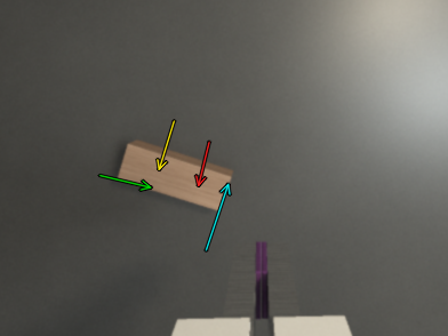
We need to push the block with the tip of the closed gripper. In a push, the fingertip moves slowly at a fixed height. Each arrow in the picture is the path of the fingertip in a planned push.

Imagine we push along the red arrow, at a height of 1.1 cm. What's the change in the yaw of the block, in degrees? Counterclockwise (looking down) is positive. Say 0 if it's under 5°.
-36
